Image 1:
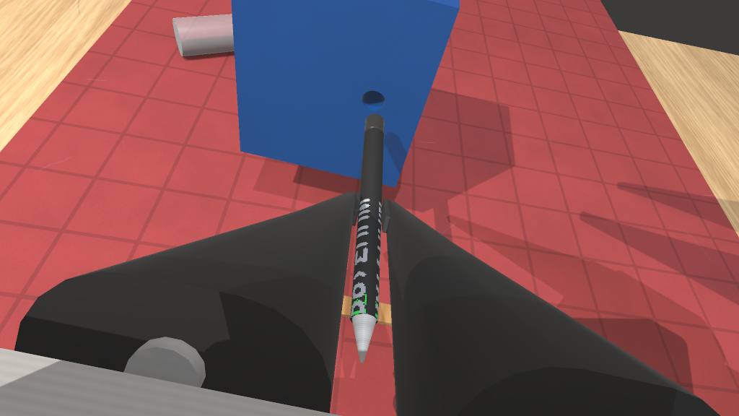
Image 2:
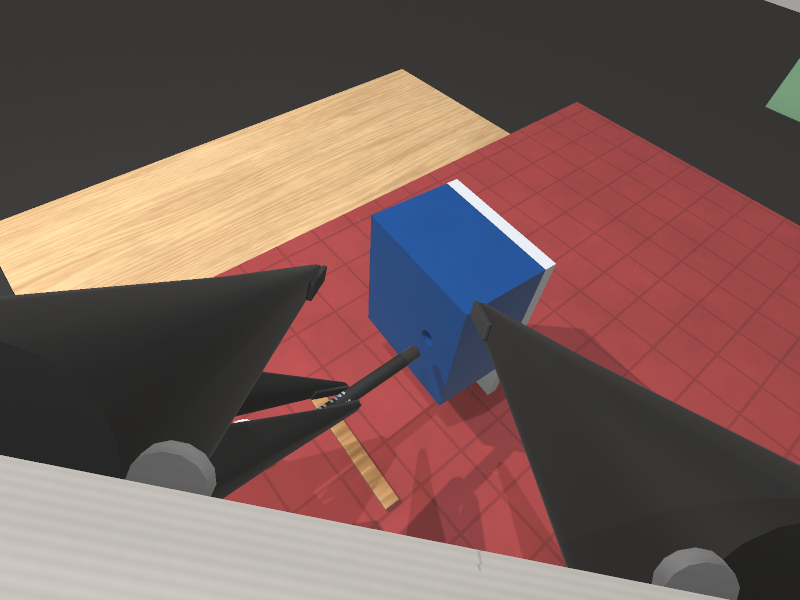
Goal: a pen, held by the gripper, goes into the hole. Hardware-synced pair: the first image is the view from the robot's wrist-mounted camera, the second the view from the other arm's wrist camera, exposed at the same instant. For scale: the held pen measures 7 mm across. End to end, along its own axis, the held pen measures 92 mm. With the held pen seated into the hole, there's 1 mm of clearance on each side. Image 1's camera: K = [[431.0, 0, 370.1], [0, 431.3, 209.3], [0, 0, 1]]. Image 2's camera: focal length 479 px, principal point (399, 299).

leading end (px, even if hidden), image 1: (374, 120)
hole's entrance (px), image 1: (373, 100)
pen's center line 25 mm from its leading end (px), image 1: (372, 165)
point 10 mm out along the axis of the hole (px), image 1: (369, 117)
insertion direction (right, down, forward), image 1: [0.13, -0.76, 0.64]
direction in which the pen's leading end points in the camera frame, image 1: [0.04, -0.75, 0.66]
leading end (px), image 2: (416, 350)
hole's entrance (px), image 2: (427, 337)
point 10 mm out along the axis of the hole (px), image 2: (411, 346)
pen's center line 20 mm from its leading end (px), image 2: (386, 371)
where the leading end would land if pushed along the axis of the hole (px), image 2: (429, 343)
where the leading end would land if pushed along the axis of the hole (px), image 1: (377, 106)
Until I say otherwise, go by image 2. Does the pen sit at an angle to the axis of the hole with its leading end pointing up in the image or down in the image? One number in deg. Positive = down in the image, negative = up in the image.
-3
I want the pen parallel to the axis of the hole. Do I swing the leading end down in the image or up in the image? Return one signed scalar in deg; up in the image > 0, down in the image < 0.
-3
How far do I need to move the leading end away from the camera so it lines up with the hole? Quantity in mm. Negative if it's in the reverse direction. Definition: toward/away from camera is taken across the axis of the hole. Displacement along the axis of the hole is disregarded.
-1
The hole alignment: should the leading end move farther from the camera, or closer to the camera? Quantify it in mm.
1 mm closer
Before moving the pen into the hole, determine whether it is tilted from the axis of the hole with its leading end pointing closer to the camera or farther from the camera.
farther
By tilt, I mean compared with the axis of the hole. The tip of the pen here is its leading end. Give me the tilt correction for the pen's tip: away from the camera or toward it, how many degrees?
Toward the camera, 5°
